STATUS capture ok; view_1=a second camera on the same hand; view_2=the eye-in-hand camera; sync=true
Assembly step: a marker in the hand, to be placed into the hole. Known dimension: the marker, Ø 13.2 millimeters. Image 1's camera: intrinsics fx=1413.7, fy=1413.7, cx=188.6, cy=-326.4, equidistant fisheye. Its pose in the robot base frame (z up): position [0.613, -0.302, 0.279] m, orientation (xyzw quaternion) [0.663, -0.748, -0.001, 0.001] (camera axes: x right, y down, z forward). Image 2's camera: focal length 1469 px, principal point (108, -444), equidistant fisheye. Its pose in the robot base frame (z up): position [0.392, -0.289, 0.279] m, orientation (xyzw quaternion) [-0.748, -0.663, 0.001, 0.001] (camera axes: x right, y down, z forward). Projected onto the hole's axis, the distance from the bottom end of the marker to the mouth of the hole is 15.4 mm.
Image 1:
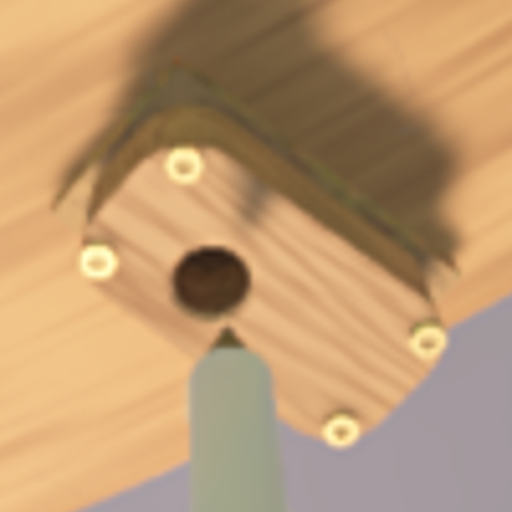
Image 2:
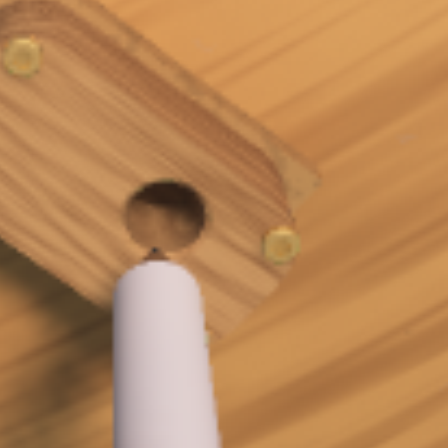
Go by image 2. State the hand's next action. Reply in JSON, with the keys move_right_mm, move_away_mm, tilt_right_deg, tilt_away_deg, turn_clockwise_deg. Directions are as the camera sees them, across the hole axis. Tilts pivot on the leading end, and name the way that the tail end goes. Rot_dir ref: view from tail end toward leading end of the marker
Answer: {"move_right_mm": 2.2, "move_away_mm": 1.9, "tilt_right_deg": 0, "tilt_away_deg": 2, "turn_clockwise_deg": 0}
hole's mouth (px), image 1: (211, 282)
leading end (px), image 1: (226, 328)
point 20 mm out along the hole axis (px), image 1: (213, 332)
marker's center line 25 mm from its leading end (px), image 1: (231, 405)
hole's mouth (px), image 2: (165, 220)
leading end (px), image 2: (154, 251)
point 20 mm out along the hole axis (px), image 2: (169, 273)
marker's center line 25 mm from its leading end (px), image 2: (158, 320)
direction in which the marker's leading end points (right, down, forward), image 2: [0.01, 0.04, 1.00]
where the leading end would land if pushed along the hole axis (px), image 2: (151, 211)
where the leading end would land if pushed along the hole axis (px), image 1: (224, 290)
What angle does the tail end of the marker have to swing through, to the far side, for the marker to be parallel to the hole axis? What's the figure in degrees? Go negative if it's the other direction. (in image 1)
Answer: -2.3
